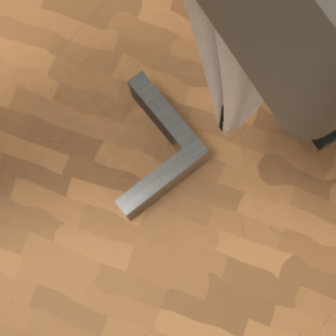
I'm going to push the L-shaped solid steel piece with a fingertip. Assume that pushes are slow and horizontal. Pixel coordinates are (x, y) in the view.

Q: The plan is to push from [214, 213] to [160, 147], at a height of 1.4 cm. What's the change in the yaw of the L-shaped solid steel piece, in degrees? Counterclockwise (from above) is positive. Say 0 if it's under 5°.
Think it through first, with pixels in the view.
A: In the view, it goes mostly up.
The center of mass is at [163, 149].
The push's line passes through the center of mass.
Pushing up, through the center of mass, slides it with almost no turn.
Answer: 0
